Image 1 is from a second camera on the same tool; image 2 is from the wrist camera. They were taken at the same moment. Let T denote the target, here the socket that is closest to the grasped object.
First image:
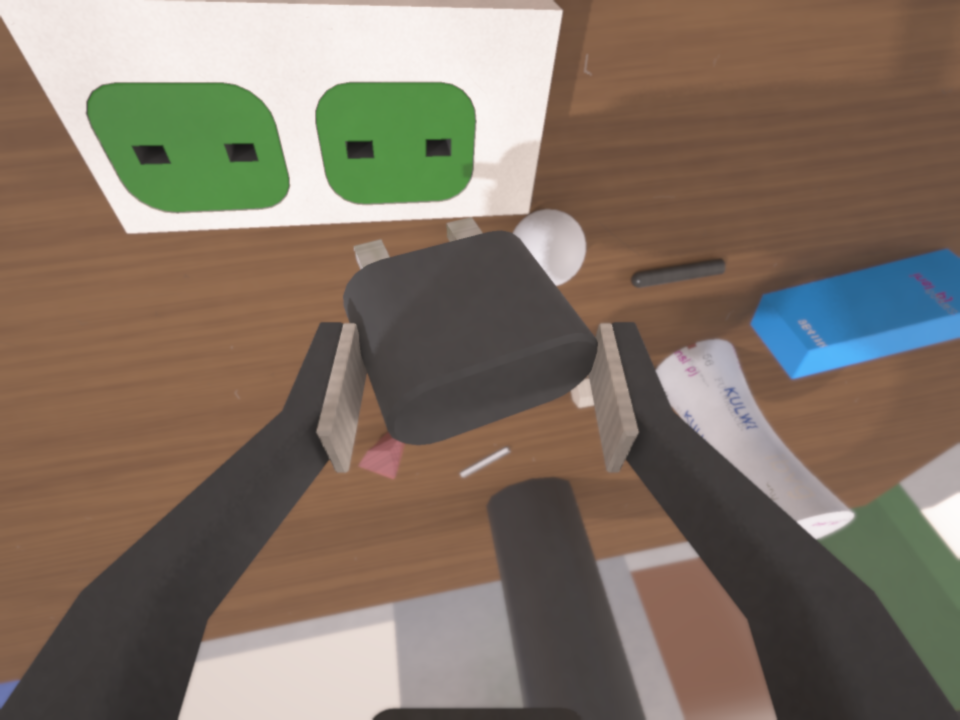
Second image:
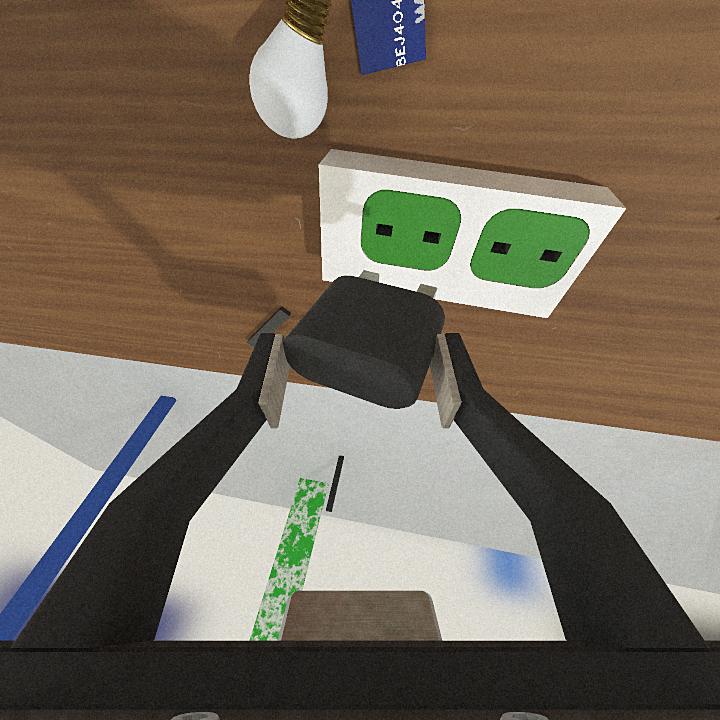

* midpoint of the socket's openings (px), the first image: (399, 148)
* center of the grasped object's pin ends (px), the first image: (414, 237)
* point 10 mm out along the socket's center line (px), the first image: (402, 166)
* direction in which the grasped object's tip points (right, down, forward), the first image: [-0.39, -0.73, 0.57]
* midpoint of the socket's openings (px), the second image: (407, 233)
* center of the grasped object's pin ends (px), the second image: (399, 282)
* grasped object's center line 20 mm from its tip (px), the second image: (380, 314)
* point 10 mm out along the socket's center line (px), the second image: (405, 244)
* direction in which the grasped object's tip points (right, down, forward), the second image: [0.39, -0.69, 0.61]
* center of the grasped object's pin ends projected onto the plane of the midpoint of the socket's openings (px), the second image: (408, 231)
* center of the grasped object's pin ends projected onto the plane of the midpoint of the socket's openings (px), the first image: (400, 152)
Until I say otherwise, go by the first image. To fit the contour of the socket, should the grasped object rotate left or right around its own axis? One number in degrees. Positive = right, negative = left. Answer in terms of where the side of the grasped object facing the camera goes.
4
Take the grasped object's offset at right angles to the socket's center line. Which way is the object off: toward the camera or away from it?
Away from the camera, 1.1 mm.
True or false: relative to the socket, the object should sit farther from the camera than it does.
False
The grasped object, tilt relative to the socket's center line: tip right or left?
left
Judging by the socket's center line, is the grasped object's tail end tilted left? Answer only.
no
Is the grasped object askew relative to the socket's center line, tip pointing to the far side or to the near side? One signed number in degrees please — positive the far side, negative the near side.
-2
